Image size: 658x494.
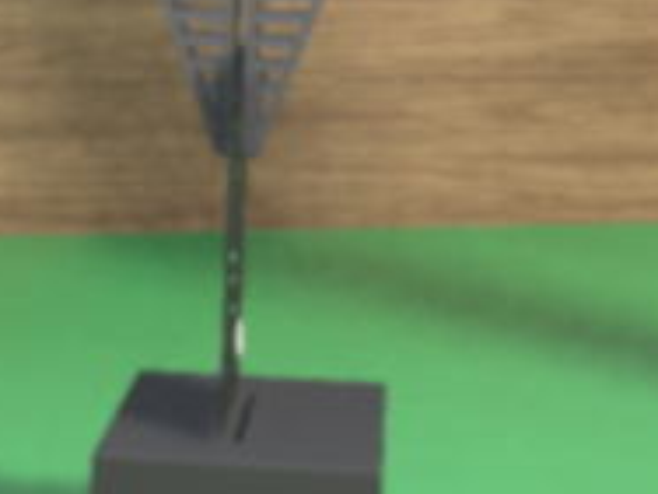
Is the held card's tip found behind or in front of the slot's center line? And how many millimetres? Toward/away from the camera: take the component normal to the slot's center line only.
Unclear from this view: probably between 10.0 mm in front and 5.0 mm behind. I'd look again from closer, or from another side.

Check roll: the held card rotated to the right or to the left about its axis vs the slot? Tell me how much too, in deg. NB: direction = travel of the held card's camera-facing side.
0.0°
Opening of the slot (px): x=243, y=415
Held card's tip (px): x=229, y=405
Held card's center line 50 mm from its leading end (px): x=236, y=198
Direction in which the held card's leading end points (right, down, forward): [-0.02, 0.99, 0.13]
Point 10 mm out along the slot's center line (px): x=244, y=374
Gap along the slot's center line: 3.0 mm
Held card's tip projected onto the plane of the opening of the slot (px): x=229, y=418
